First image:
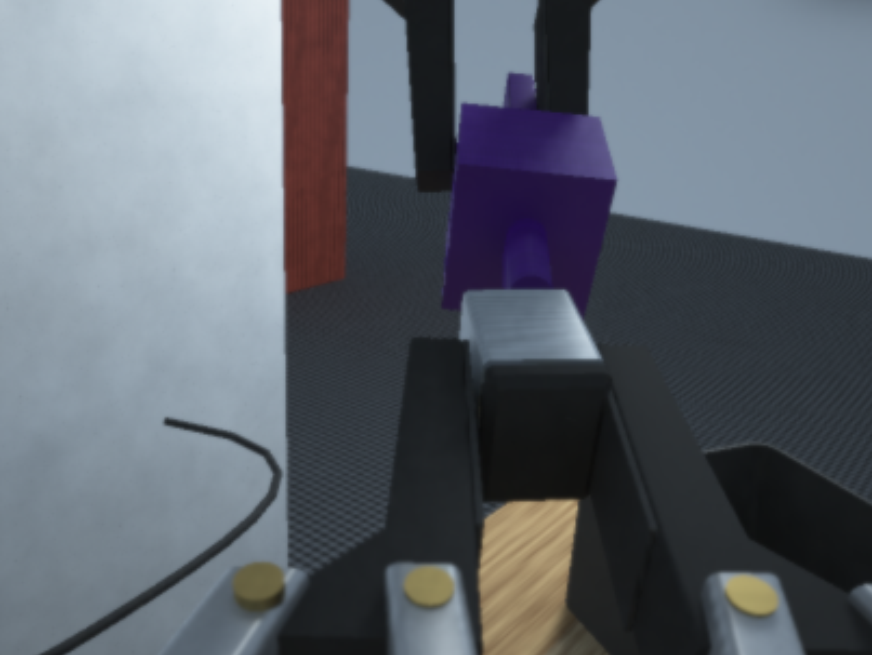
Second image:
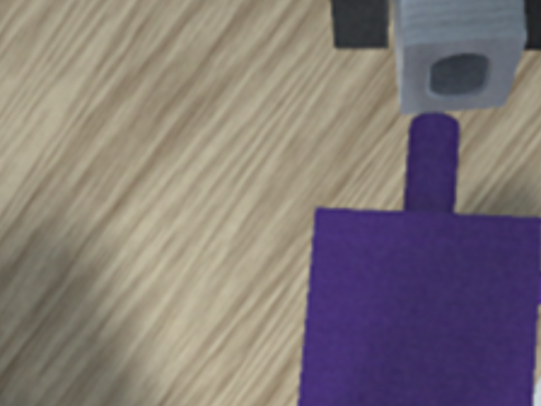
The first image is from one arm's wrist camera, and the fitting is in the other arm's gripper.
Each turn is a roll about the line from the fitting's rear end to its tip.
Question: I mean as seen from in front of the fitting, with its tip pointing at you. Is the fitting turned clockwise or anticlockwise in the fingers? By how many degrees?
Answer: 6° clockwise
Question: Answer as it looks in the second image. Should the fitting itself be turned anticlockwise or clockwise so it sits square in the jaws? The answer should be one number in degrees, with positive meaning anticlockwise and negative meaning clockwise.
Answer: -6
